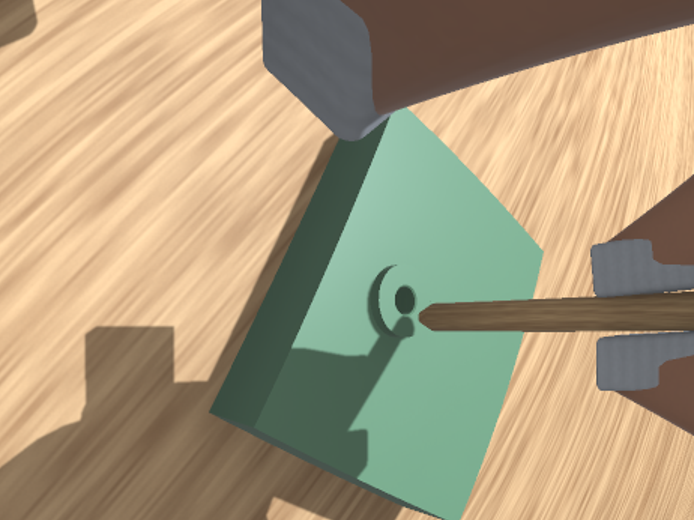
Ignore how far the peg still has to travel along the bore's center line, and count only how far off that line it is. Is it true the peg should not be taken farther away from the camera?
Yes
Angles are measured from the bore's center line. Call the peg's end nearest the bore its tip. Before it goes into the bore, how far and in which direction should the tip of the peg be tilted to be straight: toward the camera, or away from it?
3° away from the camera
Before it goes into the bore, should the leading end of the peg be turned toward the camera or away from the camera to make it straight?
away
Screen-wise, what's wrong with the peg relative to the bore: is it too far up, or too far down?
It's too far down on the screen.
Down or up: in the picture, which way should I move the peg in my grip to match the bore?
up
